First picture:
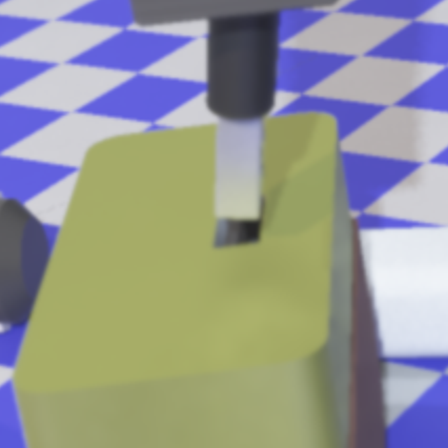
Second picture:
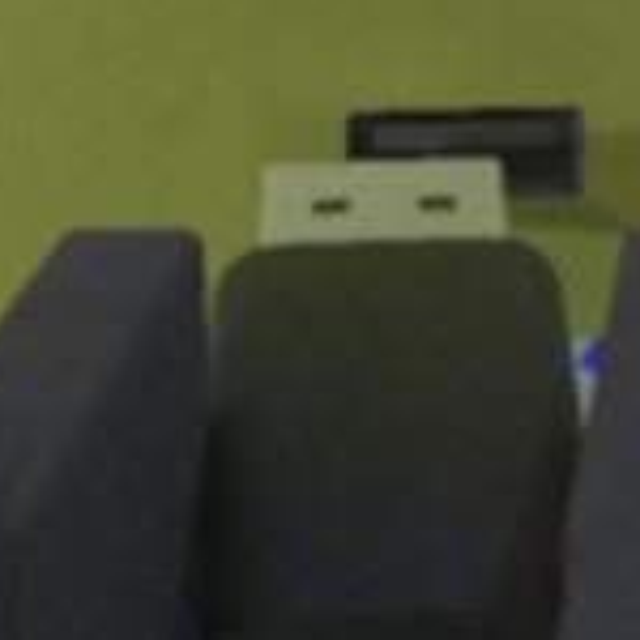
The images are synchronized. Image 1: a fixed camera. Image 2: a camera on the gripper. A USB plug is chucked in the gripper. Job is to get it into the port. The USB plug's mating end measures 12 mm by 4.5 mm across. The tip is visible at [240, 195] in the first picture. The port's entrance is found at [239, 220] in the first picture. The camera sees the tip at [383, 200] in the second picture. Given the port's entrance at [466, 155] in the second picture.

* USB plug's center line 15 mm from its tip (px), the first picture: [243, 64]
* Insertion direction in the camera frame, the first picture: [0.09, 0.92, 0.38]
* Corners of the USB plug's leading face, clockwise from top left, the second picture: [263, 163], [499, 156], [500, 236], [267, 243]
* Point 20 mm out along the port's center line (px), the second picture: [481, 250]
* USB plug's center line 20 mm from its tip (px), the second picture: [392, 373]
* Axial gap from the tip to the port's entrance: 5 mm
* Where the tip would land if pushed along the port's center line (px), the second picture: [381, 177]
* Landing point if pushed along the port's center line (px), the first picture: [247, 237]
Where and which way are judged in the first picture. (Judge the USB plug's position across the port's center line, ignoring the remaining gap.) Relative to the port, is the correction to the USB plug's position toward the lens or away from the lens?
Away from the lens
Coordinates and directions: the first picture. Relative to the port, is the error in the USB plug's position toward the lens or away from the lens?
Toward the lens
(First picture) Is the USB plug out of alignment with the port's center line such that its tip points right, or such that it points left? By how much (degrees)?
10 deg left
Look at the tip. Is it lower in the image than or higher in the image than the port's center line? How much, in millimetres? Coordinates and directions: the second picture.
1 mm lower
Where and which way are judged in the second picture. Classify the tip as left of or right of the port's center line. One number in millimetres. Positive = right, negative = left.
-4
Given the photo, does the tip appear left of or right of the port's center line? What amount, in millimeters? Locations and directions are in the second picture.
4 mm left
